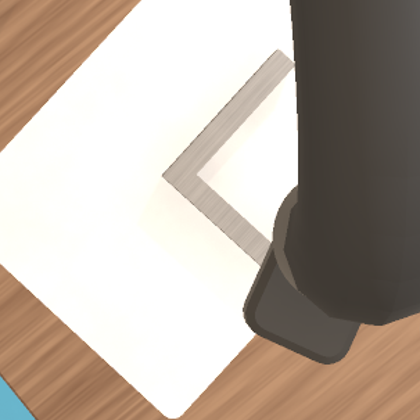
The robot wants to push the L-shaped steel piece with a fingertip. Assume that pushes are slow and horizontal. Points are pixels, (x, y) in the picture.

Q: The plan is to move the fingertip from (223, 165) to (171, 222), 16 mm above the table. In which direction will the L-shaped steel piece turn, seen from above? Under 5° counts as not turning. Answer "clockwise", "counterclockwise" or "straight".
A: straight
